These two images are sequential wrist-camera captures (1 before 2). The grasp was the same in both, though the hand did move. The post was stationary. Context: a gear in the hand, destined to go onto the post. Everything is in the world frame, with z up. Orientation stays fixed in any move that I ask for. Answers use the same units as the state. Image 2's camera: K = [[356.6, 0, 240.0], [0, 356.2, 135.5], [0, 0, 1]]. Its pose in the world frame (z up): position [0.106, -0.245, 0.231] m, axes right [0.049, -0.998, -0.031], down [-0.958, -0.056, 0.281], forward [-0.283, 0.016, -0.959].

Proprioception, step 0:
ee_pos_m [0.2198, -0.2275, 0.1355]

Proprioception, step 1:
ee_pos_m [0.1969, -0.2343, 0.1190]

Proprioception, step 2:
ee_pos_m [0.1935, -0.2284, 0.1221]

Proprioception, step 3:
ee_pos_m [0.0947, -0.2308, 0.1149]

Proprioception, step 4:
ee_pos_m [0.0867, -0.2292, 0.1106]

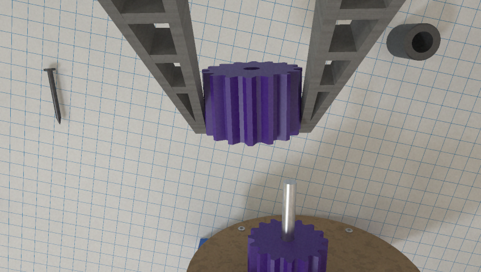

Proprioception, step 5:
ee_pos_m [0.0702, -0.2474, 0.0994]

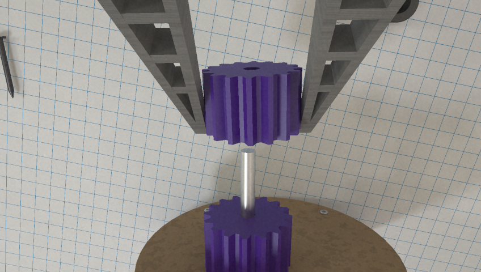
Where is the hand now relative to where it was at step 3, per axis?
[-0.0245, -0.0166, -0.0155]
